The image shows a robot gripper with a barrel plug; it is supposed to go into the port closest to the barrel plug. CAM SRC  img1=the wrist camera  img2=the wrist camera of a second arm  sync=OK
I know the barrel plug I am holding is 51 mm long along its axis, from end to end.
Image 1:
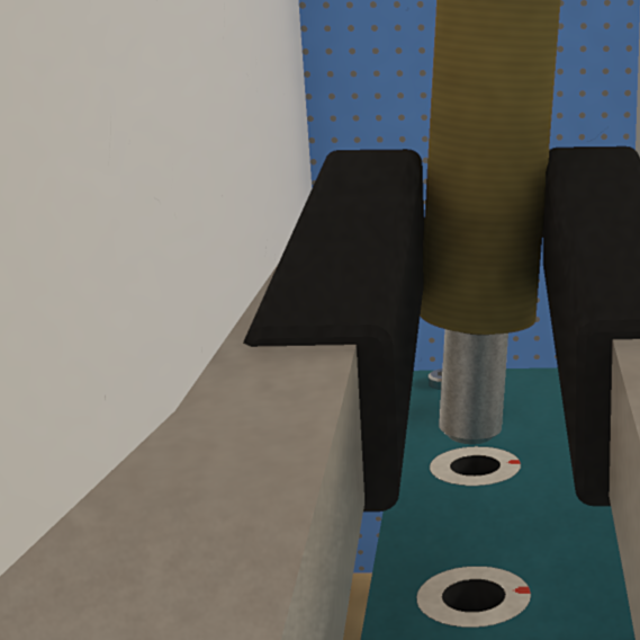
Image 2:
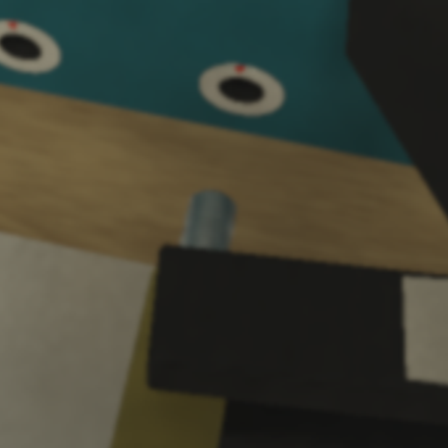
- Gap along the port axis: 15 mm
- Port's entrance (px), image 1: (473, 595)
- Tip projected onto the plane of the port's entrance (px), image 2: (237, 89)
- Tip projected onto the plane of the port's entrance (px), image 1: (472, 592)
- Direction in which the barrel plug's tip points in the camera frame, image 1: [-0.07, 0.97, 0.21]
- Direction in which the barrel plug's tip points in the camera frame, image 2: [0.22, -0.72, 0.66]
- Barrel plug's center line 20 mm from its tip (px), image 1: (484, 213)
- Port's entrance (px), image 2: (241, 90)
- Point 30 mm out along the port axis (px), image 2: (194, 323)
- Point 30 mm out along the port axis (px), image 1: (467, 274)
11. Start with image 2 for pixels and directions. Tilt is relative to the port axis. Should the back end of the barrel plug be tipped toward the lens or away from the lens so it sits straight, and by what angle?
Away from the lens, 5°
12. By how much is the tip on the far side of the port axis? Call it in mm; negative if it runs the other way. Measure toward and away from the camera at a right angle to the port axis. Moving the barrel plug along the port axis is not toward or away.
0
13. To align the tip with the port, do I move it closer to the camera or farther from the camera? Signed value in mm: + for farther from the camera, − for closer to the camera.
0
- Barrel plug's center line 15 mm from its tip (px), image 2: (189, 319)
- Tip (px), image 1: (469, 435)
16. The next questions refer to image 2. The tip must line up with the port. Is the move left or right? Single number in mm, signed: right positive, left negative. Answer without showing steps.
1
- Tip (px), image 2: (214, 199)
